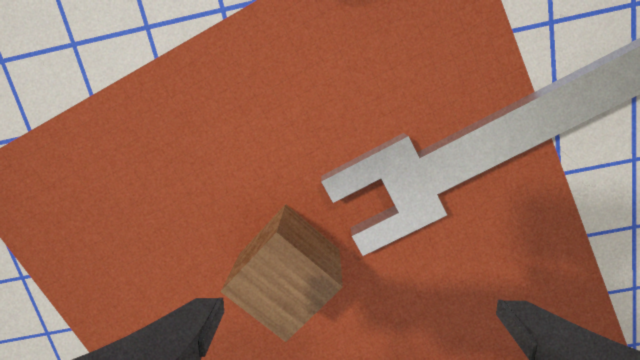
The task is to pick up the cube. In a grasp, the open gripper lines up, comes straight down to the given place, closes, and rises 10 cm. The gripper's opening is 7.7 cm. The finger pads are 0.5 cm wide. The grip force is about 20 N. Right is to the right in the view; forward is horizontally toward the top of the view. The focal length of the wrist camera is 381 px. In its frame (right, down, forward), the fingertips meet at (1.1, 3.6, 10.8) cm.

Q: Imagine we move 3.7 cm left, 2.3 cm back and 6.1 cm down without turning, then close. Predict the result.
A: It's held firmly, and lifts cleanly.

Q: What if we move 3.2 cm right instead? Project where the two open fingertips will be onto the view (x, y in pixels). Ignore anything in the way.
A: (335, 304) and (609, 306)

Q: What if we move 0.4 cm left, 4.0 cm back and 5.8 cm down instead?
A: (254, 308) and (422, 310)

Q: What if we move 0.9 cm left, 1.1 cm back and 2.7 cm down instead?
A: (219, 287) and (433, 289)

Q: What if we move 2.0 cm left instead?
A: (154, 302) and (423, 305)

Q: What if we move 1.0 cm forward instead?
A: (222, 272) and (500, 274)

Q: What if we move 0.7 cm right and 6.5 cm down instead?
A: (277, 222) and (450, 223)

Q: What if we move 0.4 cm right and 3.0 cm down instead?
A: (256, 256) and (471, 257)
